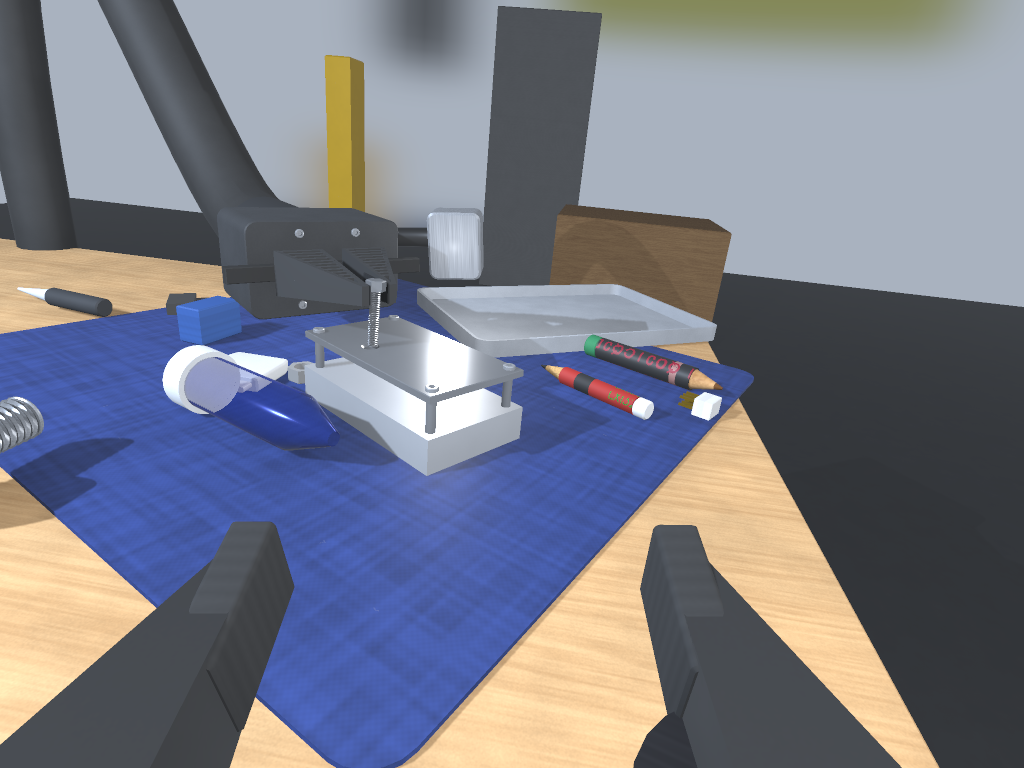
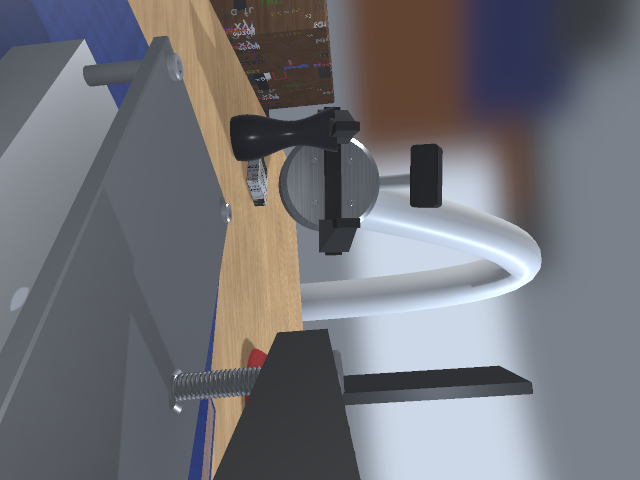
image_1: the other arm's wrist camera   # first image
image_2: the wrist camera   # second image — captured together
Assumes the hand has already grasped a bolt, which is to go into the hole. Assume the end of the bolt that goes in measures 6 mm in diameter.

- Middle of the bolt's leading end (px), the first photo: (372, 345)
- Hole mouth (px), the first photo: (370, 346)
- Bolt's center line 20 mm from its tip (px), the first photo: (374, 309)
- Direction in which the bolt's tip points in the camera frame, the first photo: [-0.13, 0.93, 0.33]
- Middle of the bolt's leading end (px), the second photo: (176, 387)
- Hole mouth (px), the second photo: (177, 391)
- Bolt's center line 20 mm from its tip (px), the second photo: (266, 379)
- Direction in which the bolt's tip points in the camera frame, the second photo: [-0.99, 0.12, 0.11]
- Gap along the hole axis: 0 mm
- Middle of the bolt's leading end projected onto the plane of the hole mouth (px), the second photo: (175, 387)
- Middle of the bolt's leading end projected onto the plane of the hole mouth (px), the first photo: (372, 346)

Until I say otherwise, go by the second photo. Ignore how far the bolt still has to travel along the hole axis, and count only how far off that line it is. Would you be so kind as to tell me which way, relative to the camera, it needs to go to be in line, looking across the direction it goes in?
Away from the camera

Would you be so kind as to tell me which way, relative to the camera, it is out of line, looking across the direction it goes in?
Toward the camera

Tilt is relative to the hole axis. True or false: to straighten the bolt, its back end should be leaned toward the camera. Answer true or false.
false

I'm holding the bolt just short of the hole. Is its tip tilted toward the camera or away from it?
Away from the camera.

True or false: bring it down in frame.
True

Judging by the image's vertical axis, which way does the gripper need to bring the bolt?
Down

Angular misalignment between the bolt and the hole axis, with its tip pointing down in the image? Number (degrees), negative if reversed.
1

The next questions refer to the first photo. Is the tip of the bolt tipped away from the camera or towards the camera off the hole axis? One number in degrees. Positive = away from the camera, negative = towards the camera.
-2

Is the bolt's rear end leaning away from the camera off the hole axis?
Yes
